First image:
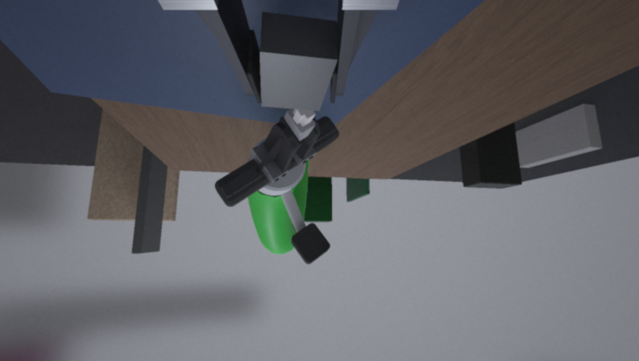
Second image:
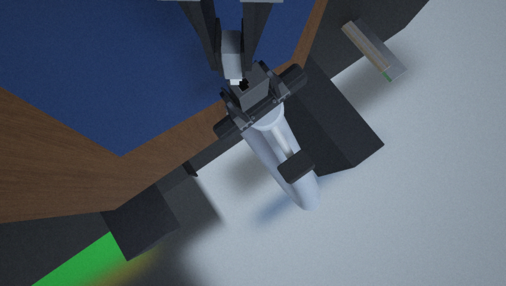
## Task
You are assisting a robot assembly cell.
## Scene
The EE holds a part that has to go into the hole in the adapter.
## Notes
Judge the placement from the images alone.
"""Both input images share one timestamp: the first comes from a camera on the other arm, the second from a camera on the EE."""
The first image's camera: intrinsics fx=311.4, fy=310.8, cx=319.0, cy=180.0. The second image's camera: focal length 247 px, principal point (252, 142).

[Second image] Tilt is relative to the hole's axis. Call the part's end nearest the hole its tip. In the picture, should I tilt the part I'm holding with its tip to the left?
No

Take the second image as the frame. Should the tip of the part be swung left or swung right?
It should be swung right.

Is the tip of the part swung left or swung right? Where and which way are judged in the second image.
It's swung left.

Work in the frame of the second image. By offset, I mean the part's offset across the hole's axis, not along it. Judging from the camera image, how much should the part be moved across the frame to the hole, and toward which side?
4.4 mm toward the right

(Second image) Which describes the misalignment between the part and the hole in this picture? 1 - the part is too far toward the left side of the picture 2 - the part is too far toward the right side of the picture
1

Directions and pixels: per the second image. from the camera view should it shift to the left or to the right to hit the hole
to the right

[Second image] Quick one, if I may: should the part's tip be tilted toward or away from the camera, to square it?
Away

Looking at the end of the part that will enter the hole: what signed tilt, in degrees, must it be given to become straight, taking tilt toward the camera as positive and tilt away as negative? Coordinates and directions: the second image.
-6°

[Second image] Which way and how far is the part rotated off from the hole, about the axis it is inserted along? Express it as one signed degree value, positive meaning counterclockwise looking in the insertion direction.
-37°

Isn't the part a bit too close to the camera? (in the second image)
Yes

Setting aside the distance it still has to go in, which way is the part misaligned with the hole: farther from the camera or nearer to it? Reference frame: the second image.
Nearer
